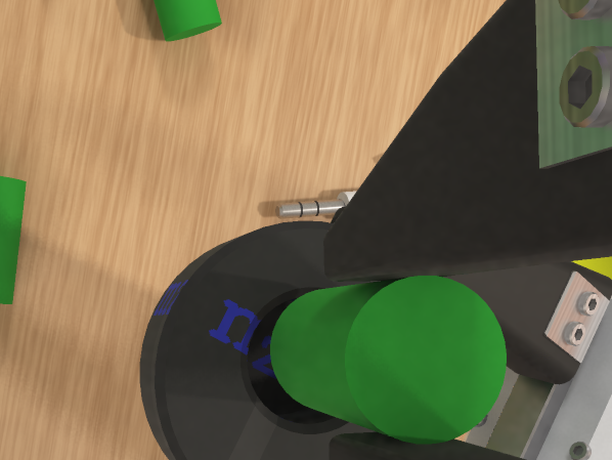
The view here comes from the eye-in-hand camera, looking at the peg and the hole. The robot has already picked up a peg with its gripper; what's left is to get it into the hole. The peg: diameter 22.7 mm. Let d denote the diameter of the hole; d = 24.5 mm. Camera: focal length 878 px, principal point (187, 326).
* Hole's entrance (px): (311, 360)
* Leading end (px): (330, 349)
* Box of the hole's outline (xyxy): [249, 296, 372, 424]
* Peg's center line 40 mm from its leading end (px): (412, 358)
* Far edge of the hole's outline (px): (372, 366)
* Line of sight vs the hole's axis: 19.0 degrees
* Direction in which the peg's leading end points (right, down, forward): [-0.13, 0.00, 0.99]
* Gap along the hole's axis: 5.2 mm
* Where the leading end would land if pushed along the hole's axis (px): (320, 349)
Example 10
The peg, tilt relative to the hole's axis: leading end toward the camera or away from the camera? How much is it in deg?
Away, 3.4 degrees
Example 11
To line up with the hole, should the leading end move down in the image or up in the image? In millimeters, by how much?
Down, 2.4 mm
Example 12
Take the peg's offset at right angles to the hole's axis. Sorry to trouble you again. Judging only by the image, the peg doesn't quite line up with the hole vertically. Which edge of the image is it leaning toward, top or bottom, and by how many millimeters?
Top, 2.4 mm
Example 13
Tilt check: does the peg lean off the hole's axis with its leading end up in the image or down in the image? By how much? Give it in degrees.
Up, 0.4 degrees
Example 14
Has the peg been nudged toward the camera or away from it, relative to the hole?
Away from it
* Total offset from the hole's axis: 2.8 mm
